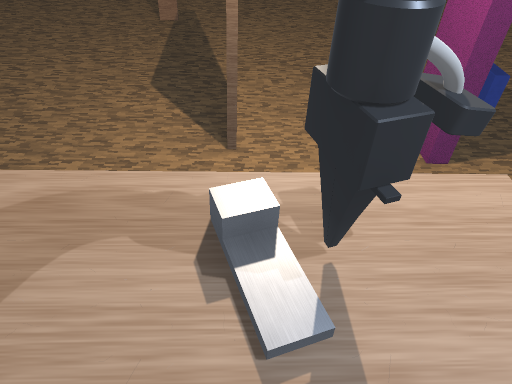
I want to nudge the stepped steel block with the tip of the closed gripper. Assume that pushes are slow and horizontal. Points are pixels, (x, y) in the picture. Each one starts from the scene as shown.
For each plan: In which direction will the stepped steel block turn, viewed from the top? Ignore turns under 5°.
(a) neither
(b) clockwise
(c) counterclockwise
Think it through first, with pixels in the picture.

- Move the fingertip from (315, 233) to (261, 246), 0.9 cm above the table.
Center of mass: (256, 243)
Looking along the push, its line passes 0.1 cm left of the center of mass.
That leaves almost no lever to turn it.
Answer: a

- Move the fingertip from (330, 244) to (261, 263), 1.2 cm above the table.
Center of mass: (256, 243)
Looking along the push, its line passes 2.2 cm left of the center of mass.
Pushing on the left turns it clockwise.
Answer: b

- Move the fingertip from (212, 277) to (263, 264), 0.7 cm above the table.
Center of mass: (256, 243)
Looking along the push, its line passes 2.1 cm right of the center of mass.
Pushing on the right turns it counterclockwise.
Answer: c

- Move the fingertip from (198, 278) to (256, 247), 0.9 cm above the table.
Center of mass: (256, 243)
The line of the push goes through the center of mass.
That leaves almost no lever to turn it.
Answer: a

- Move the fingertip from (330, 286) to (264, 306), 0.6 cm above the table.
Center of mass: (256, 243)
Looking along the push, its line passes 6.1 cm left of the center of mass.
Pushing on the left turns it clockwise.
Answer: b
